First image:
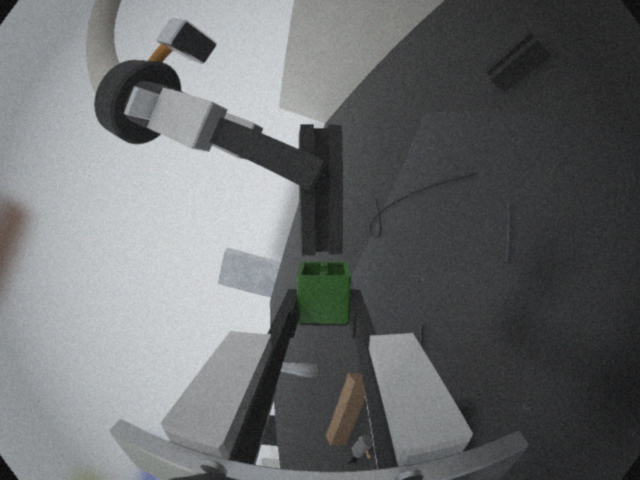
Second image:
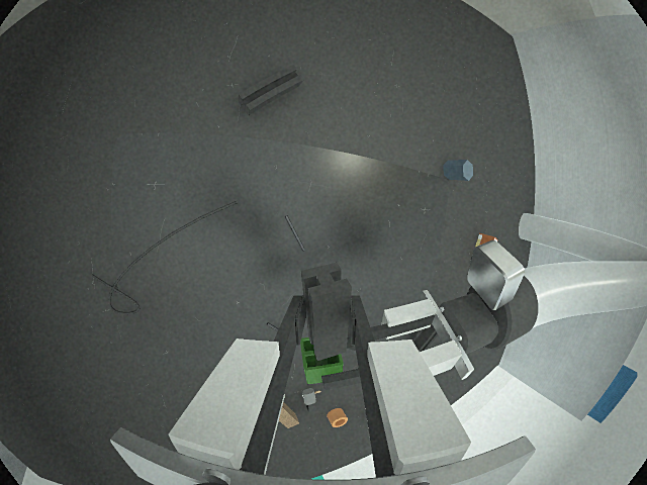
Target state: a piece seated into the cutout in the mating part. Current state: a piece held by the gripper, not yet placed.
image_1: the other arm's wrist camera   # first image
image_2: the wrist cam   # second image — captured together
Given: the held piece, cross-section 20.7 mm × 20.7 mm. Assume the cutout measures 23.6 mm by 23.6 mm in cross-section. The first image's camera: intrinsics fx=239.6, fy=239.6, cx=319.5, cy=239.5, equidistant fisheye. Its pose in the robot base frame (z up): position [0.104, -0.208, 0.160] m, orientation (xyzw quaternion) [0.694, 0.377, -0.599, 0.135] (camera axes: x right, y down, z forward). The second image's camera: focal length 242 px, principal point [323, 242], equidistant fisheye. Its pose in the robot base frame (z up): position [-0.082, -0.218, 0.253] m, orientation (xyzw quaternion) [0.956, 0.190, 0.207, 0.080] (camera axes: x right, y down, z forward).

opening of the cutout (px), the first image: [324, 268]
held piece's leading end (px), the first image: [320, 250]
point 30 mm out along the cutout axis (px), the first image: [324, 216]
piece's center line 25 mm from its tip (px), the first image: [319, 204]
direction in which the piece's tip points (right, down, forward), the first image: [0.01, 0.98, 0.19]
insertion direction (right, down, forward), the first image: [0.01, 0.98, 0.18]
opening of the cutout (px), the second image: [320, 351]
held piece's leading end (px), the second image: [326, 344]
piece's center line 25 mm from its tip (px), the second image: [326, 324]
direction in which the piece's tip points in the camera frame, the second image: [0.02, 0.82, 0.57]
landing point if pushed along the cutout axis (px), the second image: [327, 352]
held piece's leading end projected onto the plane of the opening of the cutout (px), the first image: [320, 270]
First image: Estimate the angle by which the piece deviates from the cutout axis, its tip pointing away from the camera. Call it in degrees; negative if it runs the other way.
0.5
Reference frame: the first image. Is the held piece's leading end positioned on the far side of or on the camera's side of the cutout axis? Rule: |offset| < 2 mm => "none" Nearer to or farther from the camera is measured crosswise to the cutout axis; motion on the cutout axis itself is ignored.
camera's side
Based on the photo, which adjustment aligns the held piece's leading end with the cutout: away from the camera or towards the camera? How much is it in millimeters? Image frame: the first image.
4 mm away
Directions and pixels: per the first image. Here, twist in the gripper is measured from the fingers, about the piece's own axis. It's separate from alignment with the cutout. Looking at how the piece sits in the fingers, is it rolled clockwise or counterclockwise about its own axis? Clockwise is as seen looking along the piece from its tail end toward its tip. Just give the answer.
counterclockwise
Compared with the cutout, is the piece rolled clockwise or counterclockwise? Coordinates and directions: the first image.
counterclockwise
